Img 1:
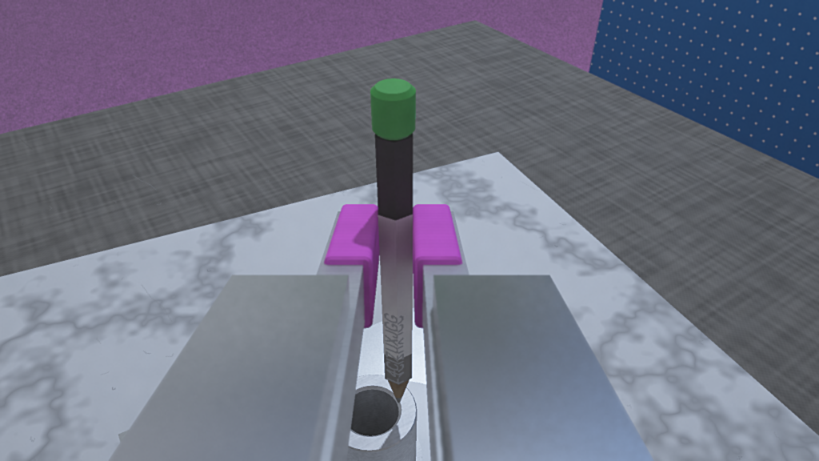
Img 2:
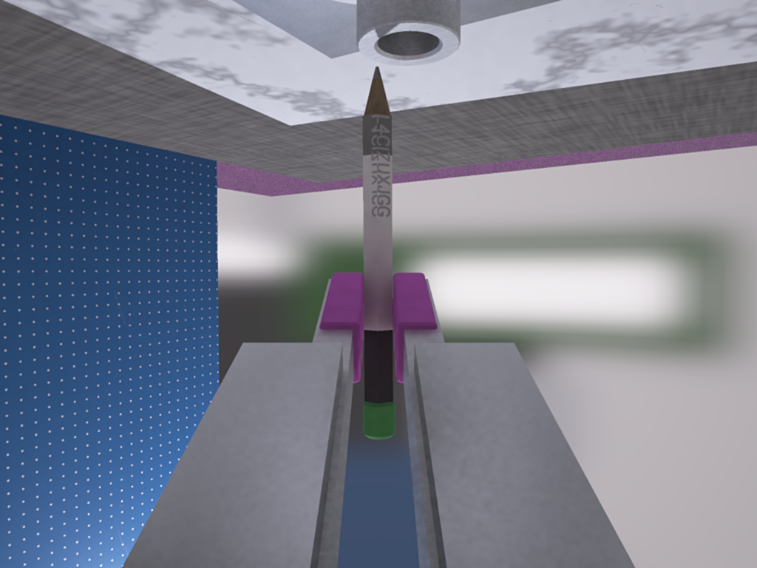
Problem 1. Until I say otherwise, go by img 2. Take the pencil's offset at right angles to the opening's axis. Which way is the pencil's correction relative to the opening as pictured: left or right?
Right

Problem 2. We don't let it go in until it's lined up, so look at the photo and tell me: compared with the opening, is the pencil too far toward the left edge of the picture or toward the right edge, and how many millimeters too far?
Toward the left edge, 9 mm

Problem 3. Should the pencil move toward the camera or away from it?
away
